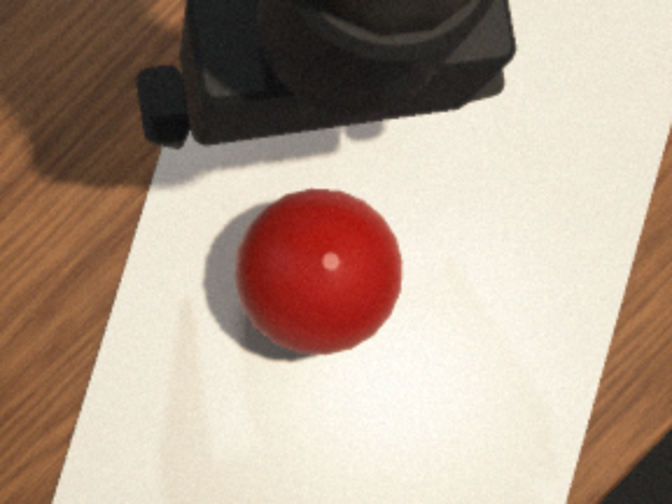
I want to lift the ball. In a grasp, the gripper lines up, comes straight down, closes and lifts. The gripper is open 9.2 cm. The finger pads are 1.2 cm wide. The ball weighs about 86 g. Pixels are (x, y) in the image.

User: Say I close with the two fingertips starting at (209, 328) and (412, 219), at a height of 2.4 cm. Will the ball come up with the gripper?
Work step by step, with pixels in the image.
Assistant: Way in: clear.
The fingers overlap it by 4.1 cm from their tips.
Width at the pads: 6.4 cm
Once gripped, the pads press on it head-on.
Weight: about 86 g
Center of mass: (318, 271), 0.1 cm horizontally from the middle of where it's gripped
The pads can hold that.
Answer: Yes.
